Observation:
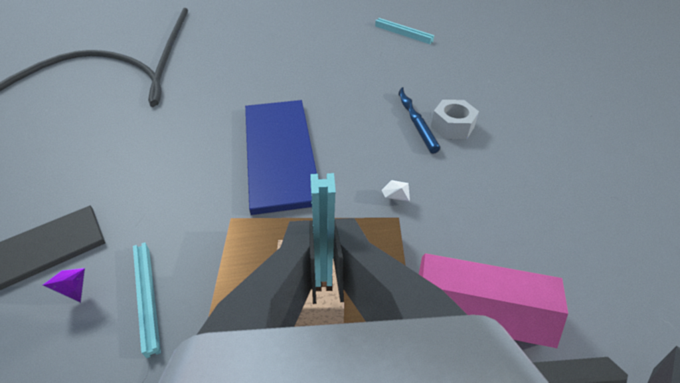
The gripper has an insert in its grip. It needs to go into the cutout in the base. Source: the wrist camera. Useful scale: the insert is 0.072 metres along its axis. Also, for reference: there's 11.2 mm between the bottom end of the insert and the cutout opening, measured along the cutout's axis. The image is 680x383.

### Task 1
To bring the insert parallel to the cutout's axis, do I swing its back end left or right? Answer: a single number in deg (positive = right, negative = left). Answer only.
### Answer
-1.0
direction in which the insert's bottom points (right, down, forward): [-0.03, 0.59, 0.81]
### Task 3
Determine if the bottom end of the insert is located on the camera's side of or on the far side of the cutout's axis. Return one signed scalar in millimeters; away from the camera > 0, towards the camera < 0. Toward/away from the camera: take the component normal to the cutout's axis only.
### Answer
-4.1
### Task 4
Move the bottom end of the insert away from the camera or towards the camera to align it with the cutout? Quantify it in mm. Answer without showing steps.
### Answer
4.1 mm away
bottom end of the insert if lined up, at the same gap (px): [323, 270]
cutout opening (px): [323, 283]
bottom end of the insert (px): [323, 278]
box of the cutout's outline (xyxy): [314, 275, 332, 291]
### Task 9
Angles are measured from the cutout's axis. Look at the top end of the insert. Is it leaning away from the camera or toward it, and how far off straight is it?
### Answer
Toward the camera, 7.4 degrees
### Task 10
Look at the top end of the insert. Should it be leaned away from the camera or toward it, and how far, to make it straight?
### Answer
Away from the camera, 7.4 degrees
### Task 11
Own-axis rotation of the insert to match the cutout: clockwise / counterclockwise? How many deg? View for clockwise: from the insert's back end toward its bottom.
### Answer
4.2 degrees clockwise
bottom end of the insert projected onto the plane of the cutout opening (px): [324, 291]
